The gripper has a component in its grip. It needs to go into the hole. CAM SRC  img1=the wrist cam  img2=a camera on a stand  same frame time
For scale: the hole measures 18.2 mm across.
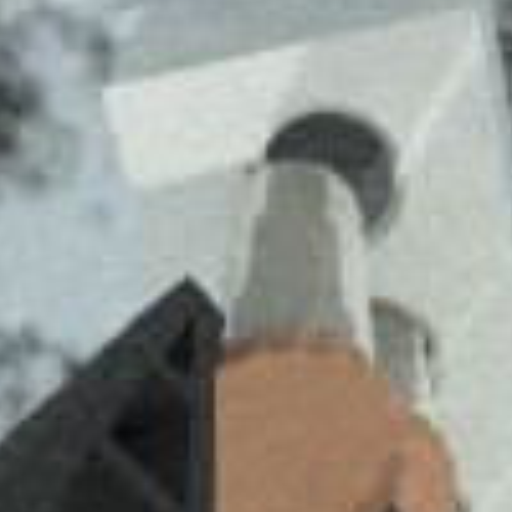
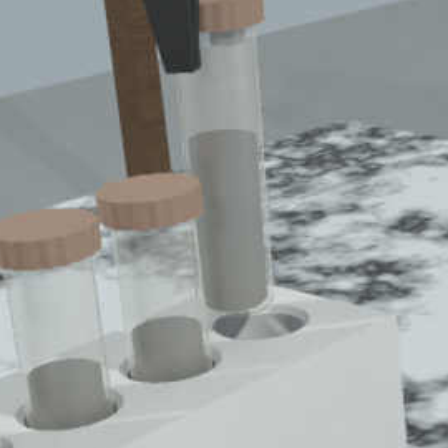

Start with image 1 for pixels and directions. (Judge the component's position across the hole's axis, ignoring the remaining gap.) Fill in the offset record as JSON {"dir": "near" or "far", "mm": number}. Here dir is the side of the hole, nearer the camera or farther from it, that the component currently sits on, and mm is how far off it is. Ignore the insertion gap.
{"dir": "far", "mm": 4}
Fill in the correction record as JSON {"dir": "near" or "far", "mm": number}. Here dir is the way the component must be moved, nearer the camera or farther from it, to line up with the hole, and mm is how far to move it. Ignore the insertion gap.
{"dir": "near", "mm": 4}
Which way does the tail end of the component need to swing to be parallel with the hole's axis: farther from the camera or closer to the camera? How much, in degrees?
1° farther
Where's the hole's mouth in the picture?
(325, 184)
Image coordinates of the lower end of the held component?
(295, 222)
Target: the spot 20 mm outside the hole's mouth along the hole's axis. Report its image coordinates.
(322, 235)
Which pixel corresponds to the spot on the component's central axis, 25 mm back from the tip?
(293, 289)
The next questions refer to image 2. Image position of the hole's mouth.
(261, 321)
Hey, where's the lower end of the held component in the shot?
(235, 304)
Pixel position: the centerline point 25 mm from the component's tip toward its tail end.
(226, 194)
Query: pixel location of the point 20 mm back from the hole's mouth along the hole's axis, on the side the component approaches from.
(251, 234)
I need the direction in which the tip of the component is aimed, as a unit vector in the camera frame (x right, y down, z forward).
[0.05, 0.95, 0.32]
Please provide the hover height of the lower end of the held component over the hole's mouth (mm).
4
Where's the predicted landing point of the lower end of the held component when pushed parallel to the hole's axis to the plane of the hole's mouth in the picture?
(237, 322)
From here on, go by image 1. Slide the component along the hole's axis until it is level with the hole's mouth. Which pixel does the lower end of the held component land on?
(296, 211)
